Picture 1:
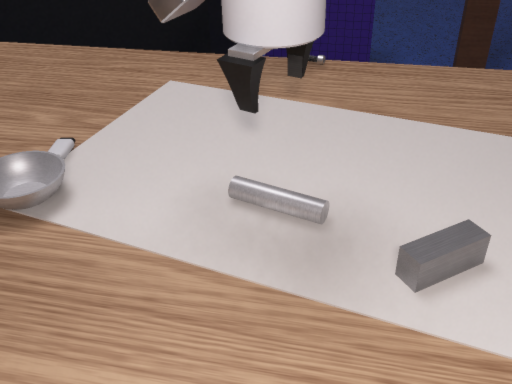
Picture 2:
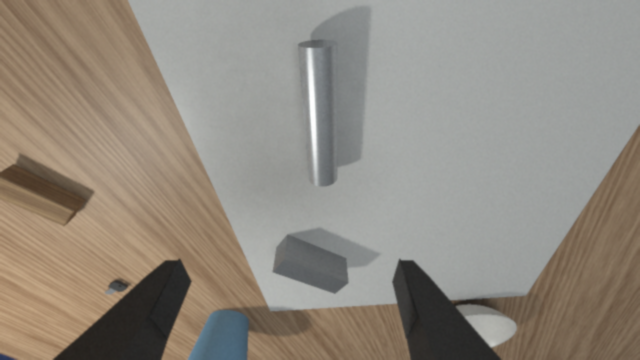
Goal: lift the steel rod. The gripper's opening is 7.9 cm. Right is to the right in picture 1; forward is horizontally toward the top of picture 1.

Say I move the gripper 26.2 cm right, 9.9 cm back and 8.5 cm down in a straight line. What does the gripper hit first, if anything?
Nothing
